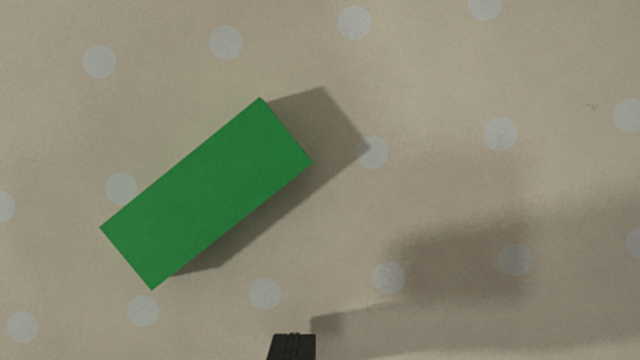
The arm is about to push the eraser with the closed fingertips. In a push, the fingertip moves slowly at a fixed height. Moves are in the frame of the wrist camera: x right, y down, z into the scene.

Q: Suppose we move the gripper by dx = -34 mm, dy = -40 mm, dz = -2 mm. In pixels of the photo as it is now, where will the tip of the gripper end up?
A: (181, 225)

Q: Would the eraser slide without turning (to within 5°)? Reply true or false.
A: false
